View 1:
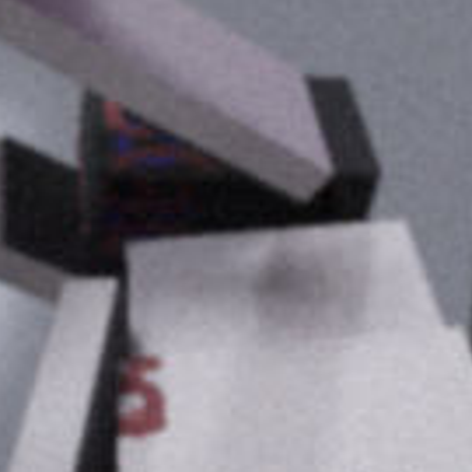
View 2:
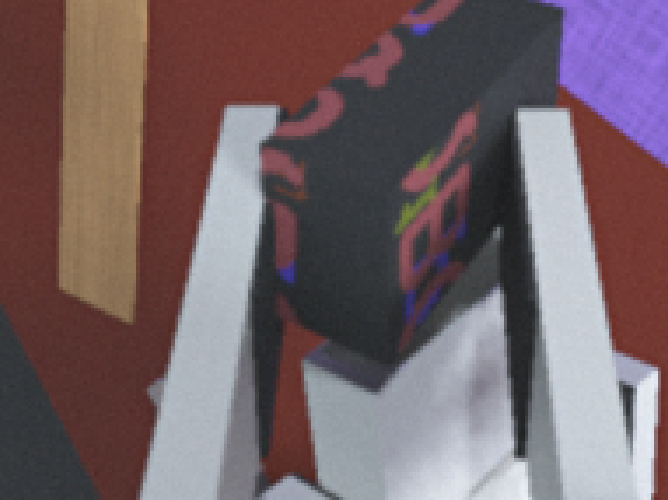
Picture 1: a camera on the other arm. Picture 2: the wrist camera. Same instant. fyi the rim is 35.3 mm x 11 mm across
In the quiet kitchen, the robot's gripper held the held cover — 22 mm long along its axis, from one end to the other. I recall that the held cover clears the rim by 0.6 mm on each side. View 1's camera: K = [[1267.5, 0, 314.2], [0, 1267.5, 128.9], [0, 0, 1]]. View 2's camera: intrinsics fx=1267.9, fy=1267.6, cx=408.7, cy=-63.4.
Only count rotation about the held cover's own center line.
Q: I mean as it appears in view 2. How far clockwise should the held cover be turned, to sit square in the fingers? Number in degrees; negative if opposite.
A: -30
